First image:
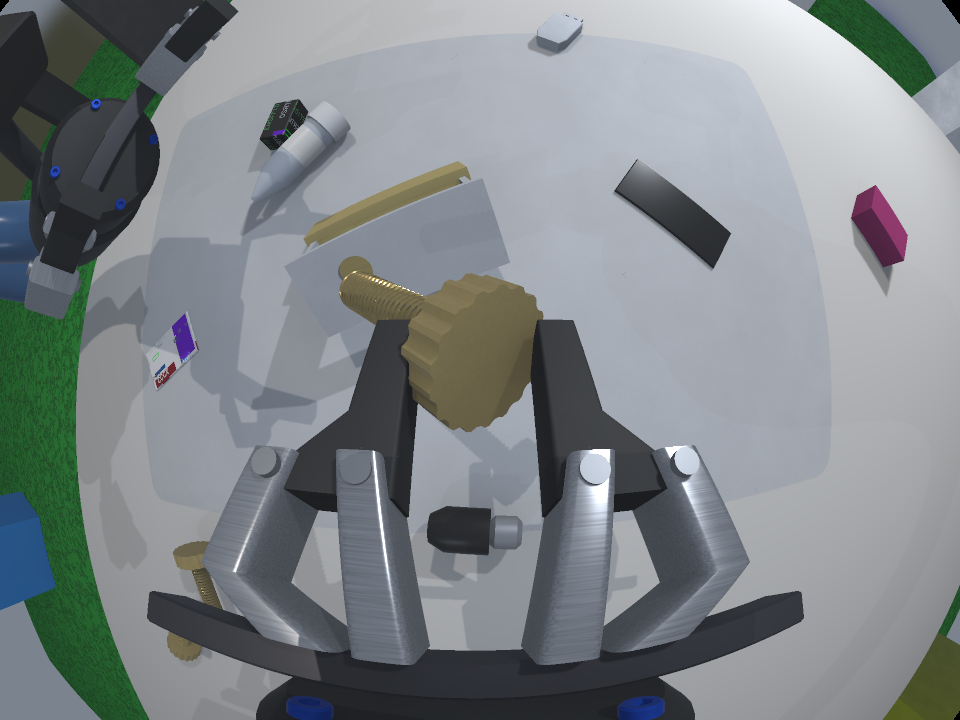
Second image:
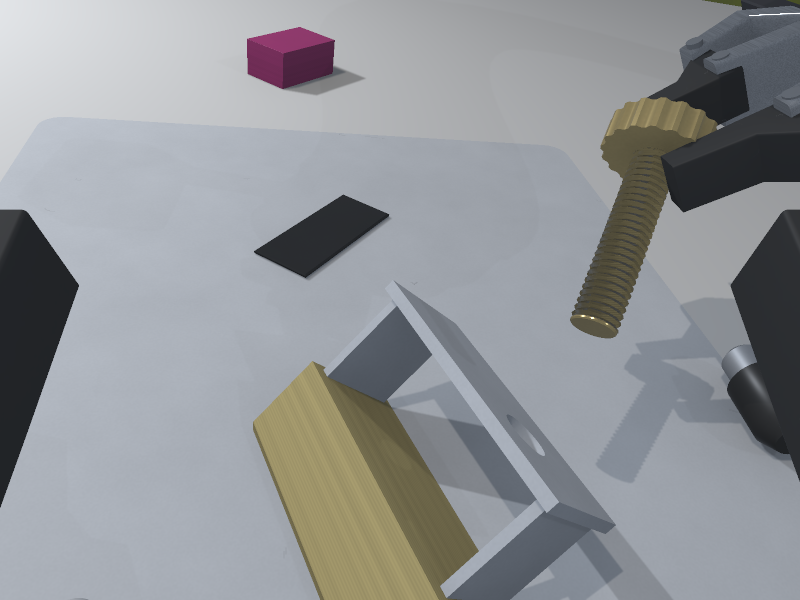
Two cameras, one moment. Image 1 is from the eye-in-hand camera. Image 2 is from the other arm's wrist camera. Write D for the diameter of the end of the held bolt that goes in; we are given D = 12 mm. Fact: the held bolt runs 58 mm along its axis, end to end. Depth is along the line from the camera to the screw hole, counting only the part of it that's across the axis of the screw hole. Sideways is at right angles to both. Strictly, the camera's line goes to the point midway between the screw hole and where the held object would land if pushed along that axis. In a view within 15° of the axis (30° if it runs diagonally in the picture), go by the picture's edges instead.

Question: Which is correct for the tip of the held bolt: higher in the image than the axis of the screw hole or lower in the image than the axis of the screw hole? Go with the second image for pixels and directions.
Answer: Higher
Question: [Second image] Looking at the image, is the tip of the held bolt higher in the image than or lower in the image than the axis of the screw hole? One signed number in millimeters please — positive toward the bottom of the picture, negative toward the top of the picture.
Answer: -8
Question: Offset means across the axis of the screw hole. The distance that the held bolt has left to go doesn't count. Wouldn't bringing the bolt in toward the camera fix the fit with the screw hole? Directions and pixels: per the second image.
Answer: No
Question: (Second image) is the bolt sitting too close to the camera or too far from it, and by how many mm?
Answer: too close to the camera, 1 mm
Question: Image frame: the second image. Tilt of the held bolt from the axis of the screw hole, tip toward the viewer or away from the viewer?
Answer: Toward
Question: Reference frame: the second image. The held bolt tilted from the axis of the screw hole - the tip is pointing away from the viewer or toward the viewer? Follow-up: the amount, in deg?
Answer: Toward, 20°
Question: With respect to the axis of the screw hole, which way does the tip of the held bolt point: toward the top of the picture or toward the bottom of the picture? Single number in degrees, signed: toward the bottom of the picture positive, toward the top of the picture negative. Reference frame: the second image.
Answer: 25
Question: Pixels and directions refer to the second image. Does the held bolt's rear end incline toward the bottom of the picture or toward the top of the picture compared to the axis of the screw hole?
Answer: Up
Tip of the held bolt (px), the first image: x=356, y=289
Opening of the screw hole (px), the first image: x=355, y=272
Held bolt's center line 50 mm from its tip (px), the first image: x=465, y=346
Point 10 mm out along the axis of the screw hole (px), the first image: x=352, y=283
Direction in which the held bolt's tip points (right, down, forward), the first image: [-0.66, -0.38, 0.64]
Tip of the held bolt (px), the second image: x=592, y=328
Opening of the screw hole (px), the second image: x=525, y=434
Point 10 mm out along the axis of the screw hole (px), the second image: x=555, y=407
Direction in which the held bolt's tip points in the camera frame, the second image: [-0.40, 0.88, -0.26]
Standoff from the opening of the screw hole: 30 mm
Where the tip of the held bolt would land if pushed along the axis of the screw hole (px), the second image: x=503, y=412
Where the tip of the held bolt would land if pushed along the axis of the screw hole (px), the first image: x=364, y=255
